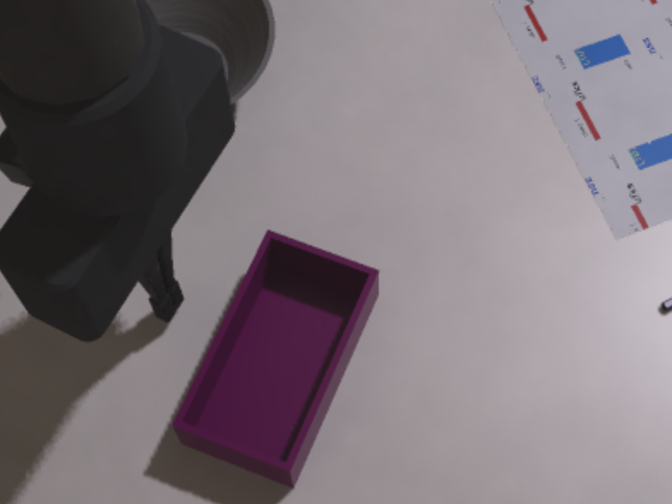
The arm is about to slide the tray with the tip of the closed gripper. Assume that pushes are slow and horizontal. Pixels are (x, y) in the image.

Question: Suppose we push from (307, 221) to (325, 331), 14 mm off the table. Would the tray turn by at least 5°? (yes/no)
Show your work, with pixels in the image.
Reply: In the image, it goes mostly down.
The center of mass is at (281, 359).
The push's line passes right of the center of mass.
Pushing down, right of the center of mass, turns it clockwise.
Answer: yes
